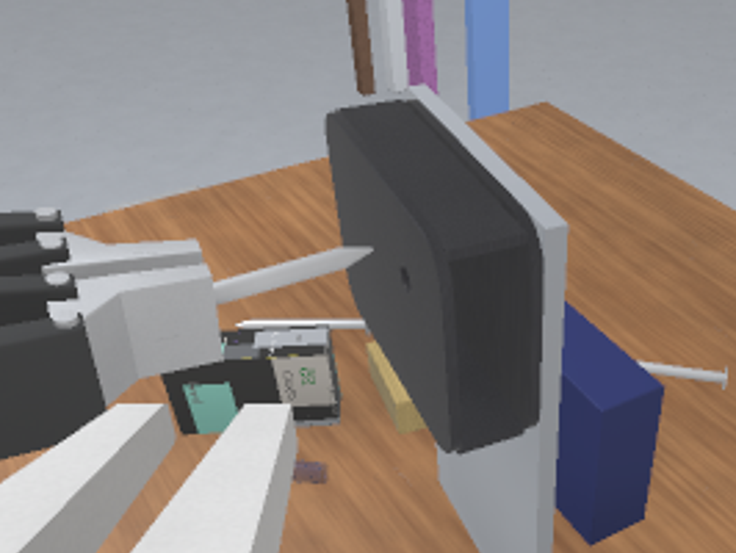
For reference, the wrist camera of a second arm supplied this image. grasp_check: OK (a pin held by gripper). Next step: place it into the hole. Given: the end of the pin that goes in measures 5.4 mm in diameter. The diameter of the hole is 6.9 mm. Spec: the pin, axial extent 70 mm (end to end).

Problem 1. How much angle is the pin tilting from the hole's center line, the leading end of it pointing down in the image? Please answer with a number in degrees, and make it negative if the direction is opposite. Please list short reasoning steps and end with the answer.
Leading end at (372, 249)
30 mm back along its center line: (257, 281)
If it were straight, that would be at (255, 274)
The difference has a component of 7.3 px down in the image
At about 4.18 px/mm, that's 7.3 / 4.18 = 1.7 mm
Its rear end leans asin(1.7 / 30) = 3° that way, so its leading end points up in the image
=> -3
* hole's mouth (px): (405, 279)
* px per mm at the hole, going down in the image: 3.8
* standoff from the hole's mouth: 7.3 mm
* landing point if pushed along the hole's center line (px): (399, 243)
